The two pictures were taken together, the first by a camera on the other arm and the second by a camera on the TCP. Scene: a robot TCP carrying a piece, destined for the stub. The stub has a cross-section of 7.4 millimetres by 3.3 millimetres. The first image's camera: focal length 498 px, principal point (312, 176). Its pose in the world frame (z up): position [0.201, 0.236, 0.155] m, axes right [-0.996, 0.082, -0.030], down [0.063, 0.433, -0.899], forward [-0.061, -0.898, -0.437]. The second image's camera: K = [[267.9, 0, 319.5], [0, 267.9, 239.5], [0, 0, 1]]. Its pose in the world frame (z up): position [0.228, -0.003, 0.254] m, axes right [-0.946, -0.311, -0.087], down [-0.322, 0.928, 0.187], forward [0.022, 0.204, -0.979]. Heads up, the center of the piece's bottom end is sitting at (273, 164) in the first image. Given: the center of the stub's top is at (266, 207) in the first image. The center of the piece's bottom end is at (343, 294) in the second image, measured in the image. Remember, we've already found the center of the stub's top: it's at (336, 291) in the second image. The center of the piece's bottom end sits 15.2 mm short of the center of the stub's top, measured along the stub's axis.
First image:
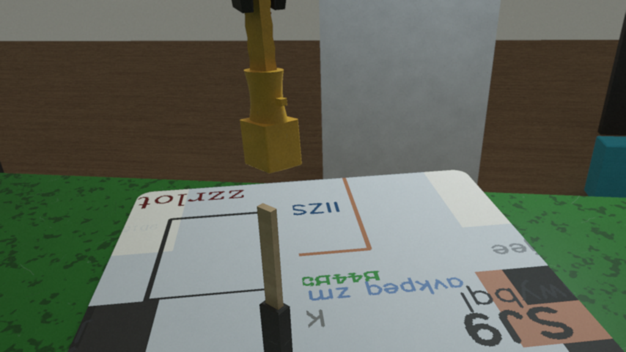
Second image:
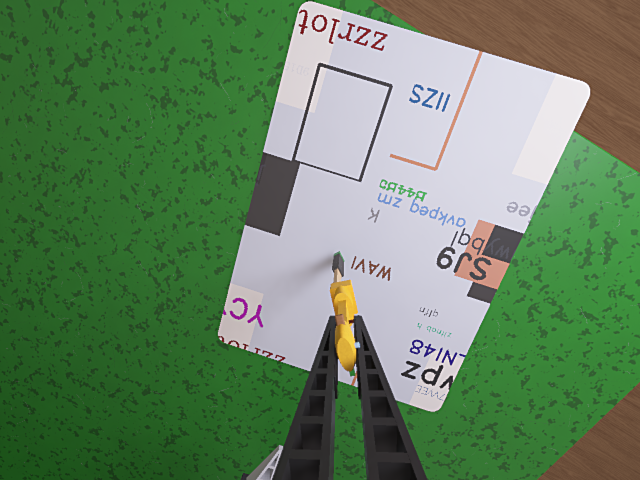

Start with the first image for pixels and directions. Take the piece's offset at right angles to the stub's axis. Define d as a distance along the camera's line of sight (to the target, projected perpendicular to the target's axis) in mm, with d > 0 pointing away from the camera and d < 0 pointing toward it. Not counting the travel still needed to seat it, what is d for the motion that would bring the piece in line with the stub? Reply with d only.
-6
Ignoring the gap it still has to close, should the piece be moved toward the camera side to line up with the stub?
Yes
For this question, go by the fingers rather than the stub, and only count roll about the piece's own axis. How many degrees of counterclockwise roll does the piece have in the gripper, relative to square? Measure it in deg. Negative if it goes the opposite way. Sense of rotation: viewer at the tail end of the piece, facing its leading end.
10
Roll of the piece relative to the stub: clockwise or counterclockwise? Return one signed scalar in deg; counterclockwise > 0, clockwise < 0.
-14
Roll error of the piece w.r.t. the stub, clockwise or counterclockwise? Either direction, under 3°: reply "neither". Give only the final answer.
clockwise
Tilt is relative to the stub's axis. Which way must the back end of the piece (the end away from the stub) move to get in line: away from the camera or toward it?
Toward it
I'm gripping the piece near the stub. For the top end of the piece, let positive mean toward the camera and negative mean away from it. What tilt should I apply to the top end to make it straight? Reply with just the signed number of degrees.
7
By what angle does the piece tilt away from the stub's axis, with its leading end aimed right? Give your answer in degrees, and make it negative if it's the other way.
2
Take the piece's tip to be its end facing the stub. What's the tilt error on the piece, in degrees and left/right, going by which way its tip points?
2° right
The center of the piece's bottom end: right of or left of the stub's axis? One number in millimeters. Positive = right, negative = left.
4
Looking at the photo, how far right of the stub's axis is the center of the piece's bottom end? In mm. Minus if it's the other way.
4
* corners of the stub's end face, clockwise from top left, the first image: (256, 206), (262, 202), (276, 208), (270, 212)
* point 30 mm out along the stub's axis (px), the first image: (260, 133)
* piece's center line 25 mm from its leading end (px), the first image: (266, 98)
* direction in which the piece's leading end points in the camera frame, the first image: [0.07, 0.94, 0.32]
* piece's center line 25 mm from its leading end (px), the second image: (343, 305)
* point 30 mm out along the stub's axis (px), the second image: (335, 309)
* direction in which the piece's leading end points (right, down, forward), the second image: [0.08, -0.06, 1.00]
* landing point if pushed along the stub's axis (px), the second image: (343, 286)
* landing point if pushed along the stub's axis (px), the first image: (275, 199)
